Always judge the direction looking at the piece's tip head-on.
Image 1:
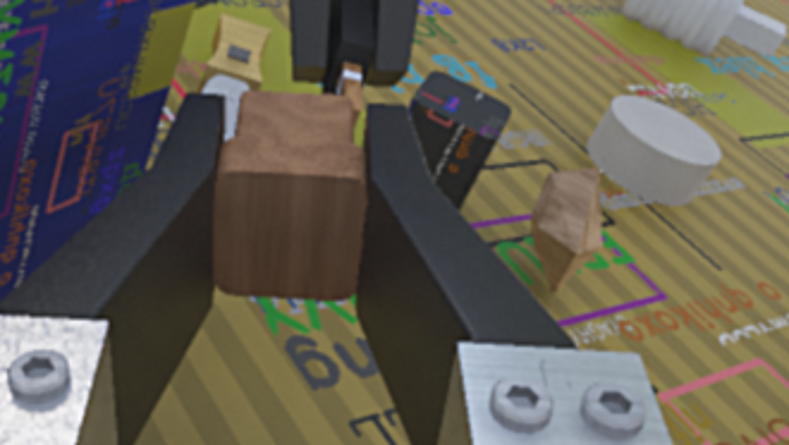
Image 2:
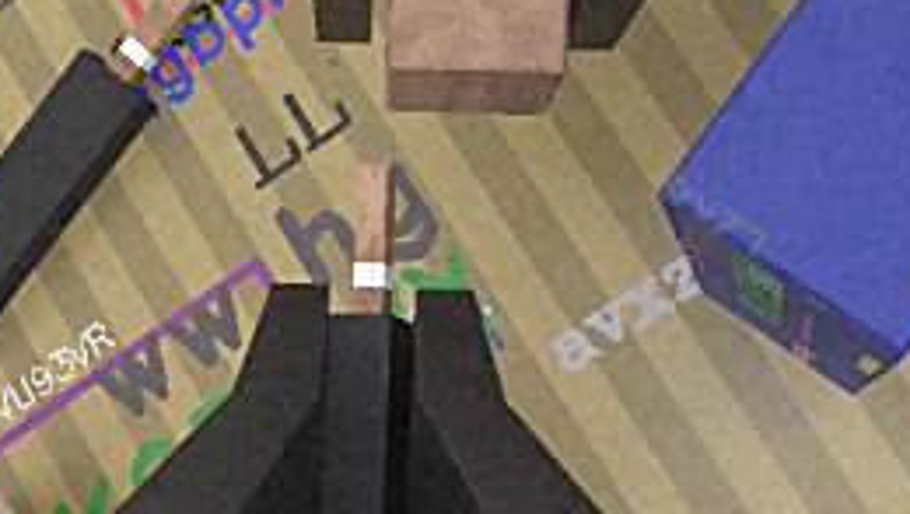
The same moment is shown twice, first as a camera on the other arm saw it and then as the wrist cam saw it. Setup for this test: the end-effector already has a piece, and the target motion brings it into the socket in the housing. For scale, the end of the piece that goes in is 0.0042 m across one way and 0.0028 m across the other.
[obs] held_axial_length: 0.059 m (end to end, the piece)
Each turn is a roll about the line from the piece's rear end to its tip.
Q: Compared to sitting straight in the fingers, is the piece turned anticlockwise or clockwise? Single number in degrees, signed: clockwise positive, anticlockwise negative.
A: 13
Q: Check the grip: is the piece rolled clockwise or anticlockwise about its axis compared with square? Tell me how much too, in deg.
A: 13° clockwise
